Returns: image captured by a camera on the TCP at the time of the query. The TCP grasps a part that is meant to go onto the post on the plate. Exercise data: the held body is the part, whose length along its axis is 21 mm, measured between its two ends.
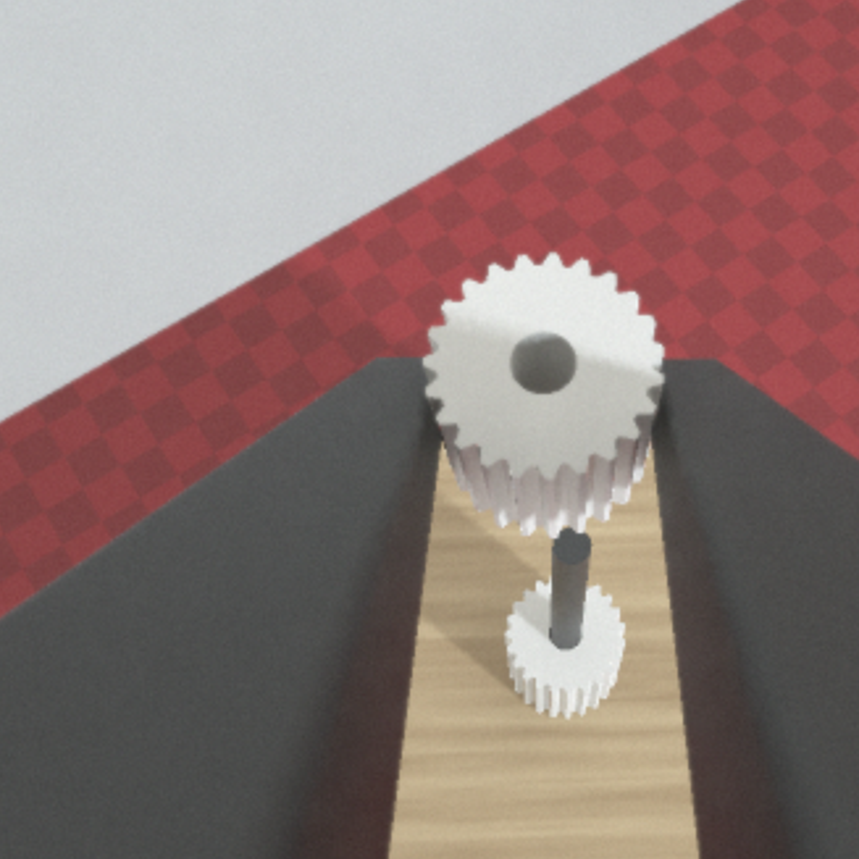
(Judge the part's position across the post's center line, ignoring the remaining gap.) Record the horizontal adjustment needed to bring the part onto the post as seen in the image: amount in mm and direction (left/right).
3.2 mm right
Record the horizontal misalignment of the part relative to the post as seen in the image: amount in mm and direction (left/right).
3.2 mm left
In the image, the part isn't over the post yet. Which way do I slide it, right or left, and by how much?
Right, 3.2 mm
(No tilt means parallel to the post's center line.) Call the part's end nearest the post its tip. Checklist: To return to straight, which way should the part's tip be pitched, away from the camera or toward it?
The tip should be pitched 6° toward the camera.
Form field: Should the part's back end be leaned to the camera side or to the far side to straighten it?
The back end should be leaned 6° to the far side.
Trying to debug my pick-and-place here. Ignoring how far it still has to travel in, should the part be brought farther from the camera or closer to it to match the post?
Farther
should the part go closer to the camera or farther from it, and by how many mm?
farther from the camera, 3.1 mm
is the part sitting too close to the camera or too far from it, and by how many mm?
too close to the camera, 3.1 mm
